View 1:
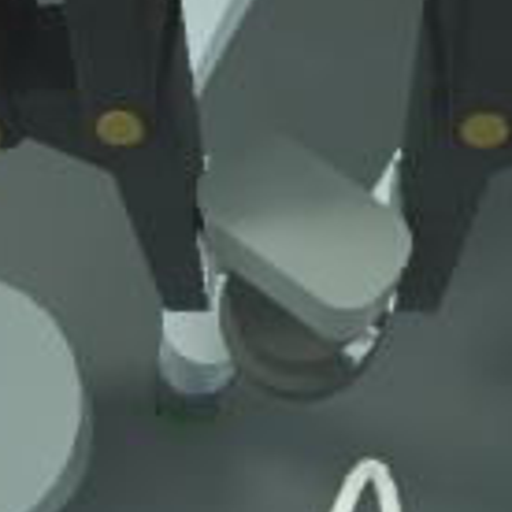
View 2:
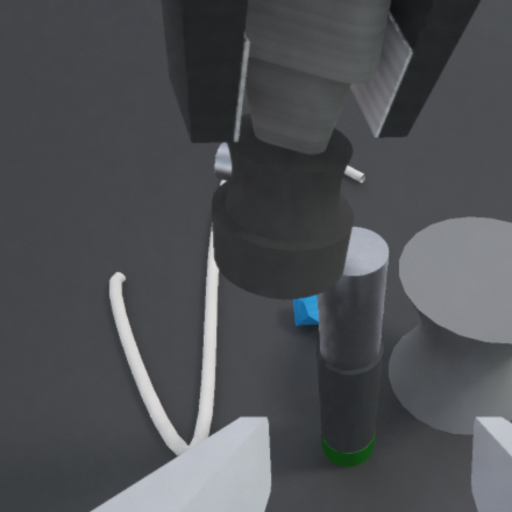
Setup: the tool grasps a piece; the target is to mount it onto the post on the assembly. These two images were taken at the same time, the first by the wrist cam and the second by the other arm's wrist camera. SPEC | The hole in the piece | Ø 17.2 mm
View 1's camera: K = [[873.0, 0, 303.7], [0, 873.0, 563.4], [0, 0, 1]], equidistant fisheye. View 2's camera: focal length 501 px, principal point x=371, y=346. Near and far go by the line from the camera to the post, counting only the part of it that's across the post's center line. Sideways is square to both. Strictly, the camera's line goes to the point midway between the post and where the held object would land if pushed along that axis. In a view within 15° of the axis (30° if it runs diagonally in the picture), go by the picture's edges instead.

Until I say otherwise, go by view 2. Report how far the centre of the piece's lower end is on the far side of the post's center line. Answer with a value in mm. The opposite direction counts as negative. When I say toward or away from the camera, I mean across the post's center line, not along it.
-4
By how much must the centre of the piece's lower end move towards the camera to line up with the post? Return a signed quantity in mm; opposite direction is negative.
-4
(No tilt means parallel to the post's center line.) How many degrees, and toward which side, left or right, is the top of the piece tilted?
9.1 degrees, right
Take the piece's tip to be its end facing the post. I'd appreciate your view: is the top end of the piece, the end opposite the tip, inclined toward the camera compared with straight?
No
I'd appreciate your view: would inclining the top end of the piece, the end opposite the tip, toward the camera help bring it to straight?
Yes
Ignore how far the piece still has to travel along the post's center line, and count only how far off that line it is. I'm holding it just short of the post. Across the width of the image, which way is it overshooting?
To the left.
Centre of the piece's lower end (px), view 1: x=302, y=325
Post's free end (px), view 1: x=209, y=318
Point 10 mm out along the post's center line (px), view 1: x=214, y=303
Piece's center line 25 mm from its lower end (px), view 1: x=302, y=288
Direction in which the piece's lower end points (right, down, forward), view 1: [0.00, -0.04, 1.00]
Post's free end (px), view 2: x=352, y=250
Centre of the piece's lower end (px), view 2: x=280, y=256
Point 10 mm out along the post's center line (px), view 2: x=352, y=213
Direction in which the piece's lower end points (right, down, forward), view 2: [-0.20, 0.67, 0.71]
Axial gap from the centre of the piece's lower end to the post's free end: 2 mm
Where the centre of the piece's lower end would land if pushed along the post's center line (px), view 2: x=281, y=265
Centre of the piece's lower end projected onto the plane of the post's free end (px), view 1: x=299, y=328
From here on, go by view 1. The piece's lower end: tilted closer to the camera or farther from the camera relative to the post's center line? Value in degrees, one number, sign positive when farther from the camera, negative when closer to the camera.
4.8
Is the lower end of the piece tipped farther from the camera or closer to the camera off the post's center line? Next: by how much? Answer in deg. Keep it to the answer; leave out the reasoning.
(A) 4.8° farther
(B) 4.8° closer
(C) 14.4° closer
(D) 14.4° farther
A
